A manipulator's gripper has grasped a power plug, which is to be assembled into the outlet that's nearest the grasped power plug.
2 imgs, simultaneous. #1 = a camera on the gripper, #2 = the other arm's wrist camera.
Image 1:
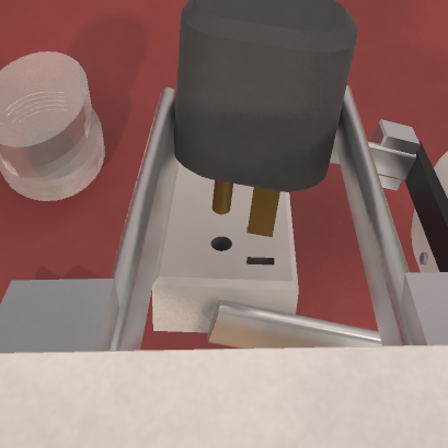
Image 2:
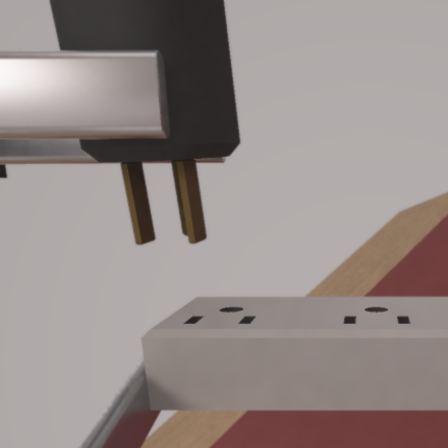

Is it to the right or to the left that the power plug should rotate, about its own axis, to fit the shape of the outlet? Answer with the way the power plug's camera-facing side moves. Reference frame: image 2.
Right
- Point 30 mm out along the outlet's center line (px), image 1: x=247, y=156
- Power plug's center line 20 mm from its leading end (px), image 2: x=167, y=148
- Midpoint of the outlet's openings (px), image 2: x=225, y=314
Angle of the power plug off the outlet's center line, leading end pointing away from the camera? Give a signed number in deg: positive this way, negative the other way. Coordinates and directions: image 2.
2
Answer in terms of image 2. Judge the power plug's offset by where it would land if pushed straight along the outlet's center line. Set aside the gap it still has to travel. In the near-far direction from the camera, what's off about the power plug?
It's too far from the camera.
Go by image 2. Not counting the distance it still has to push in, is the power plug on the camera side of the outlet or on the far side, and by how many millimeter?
On the far side, 3.0 mm.
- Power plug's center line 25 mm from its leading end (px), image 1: x=254, y=133
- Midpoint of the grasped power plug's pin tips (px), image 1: x=243, y=213
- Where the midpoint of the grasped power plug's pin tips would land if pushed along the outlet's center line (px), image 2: x=190, y=314
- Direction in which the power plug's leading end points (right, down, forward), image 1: [-0.11, 0.85, 0.51]
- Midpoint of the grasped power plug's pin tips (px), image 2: x=182, y=238
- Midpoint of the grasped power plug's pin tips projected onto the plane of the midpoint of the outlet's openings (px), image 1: x=240, y=267
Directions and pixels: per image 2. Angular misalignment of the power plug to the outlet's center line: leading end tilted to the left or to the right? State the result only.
Right
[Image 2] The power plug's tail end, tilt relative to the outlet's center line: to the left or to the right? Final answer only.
Left
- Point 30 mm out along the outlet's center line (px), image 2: x=215, y=187
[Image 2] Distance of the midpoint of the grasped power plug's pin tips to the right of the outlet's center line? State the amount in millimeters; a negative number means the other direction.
-8.5
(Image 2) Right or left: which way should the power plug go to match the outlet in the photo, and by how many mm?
Right, 8.5 mm
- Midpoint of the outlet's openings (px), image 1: x=242, y=244
